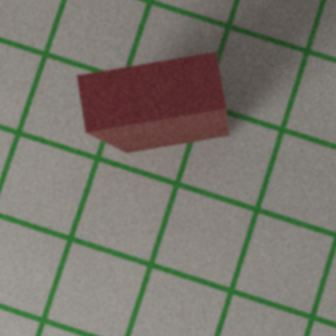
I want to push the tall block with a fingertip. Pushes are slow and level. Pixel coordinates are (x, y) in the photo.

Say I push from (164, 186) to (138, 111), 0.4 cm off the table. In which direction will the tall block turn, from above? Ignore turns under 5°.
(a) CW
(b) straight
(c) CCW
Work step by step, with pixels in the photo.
In the photo, it goes mostly up.
The center of mass is at (164, 110). Projected to the push's height, it's at (173, 122).
The push's line passes left of the center of mass.
Pushing up, left of the center of mass, turns it clockwise.
Answer: a
